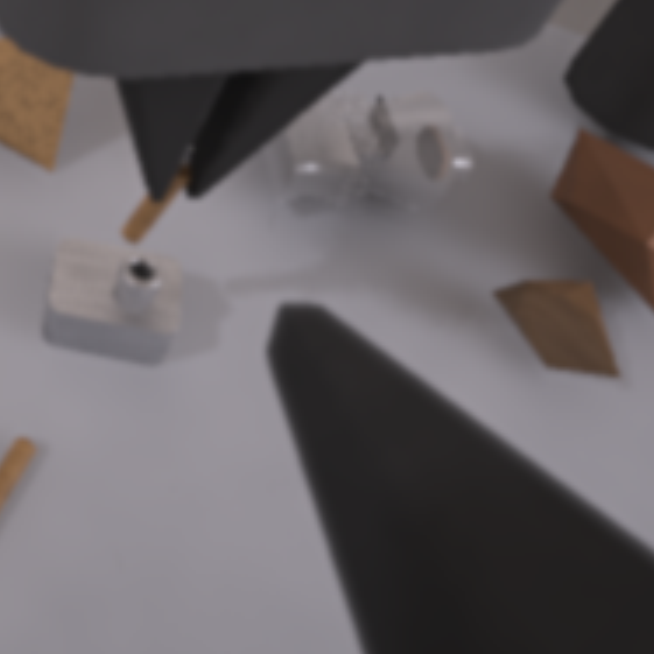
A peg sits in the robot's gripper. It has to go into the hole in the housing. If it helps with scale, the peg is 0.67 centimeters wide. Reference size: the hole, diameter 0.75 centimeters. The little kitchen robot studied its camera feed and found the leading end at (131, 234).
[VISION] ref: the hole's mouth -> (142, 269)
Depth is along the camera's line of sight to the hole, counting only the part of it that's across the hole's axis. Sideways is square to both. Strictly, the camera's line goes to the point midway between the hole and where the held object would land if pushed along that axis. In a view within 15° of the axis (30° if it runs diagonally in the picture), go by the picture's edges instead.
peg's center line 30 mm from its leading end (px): (173, 178)
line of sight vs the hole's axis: 39°
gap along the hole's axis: 12.5 mm
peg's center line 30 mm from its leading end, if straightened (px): (154, 162)
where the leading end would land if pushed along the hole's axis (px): (122, 261)
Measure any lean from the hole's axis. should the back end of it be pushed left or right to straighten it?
left
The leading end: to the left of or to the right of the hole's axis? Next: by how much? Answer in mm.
left, 6.0 mm
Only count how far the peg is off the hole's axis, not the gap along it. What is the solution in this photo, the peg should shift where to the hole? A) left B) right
B
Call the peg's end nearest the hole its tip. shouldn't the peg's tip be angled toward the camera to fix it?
yes
